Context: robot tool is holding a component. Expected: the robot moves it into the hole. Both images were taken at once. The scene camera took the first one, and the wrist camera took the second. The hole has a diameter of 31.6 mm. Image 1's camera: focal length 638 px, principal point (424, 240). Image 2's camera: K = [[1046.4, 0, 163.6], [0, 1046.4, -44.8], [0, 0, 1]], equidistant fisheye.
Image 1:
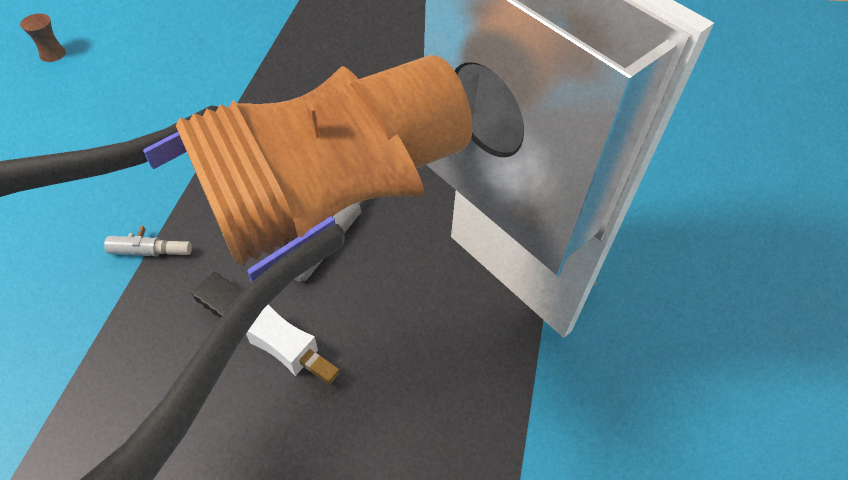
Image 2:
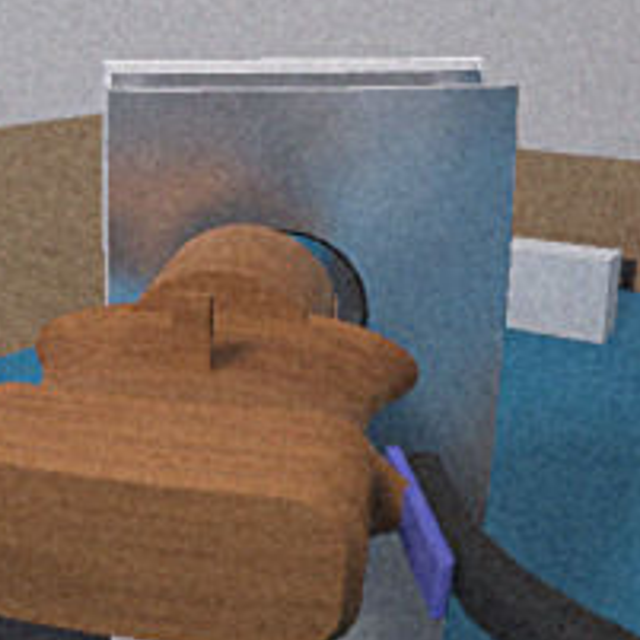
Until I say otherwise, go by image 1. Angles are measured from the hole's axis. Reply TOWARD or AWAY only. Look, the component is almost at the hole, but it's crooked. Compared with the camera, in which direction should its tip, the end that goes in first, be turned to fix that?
AWAY
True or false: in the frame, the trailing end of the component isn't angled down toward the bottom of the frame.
True
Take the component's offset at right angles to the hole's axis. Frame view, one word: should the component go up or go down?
down
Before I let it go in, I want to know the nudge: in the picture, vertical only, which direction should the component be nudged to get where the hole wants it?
Down
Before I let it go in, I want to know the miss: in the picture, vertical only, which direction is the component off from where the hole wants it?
Up
